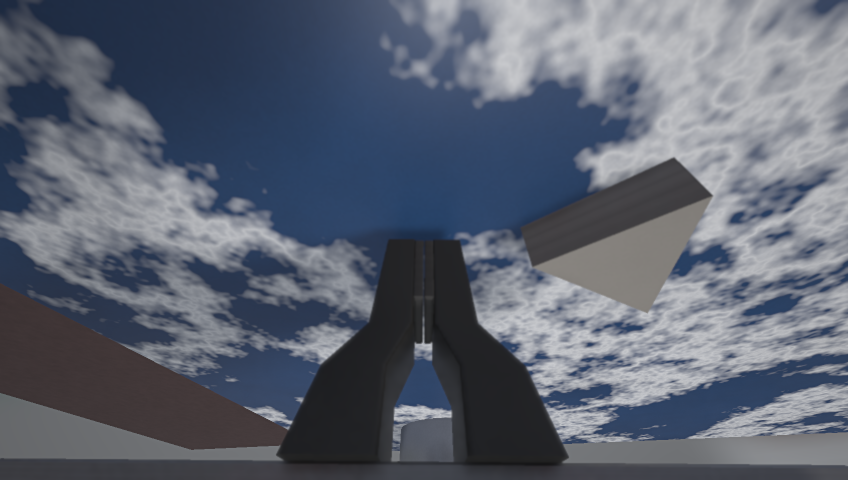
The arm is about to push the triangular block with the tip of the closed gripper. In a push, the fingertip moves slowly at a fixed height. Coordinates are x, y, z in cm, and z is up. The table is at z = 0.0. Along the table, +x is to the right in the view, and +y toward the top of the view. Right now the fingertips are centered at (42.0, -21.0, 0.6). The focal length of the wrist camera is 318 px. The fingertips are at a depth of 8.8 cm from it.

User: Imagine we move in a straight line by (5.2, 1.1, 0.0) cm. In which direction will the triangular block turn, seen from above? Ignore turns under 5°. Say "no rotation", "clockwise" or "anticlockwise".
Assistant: clockwise
